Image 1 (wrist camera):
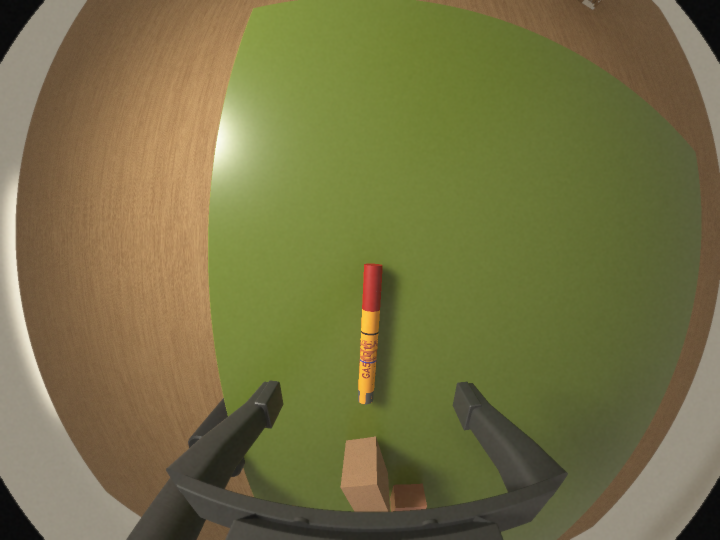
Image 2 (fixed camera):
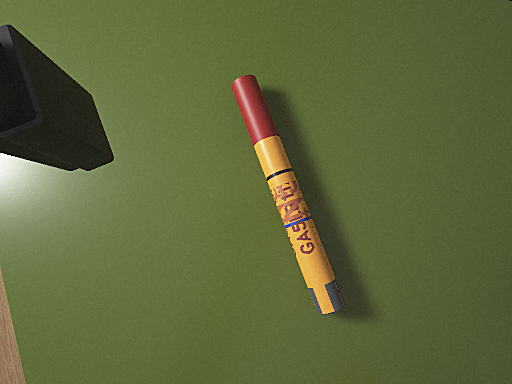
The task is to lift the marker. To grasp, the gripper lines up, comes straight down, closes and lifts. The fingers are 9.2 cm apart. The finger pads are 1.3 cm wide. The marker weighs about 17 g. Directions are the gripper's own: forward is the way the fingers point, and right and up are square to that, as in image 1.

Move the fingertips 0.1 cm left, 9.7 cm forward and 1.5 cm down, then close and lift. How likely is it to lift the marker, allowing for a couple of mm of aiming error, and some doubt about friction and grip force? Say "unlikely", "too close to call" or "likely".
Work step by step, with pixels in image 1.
Open fingertips: (315, 345) and (419, 346)
Their height above the table: 2.2 cm
Way in: clear.
Between the pads: nothing. They close 0.6 cm short of it.
Answer: unlikely
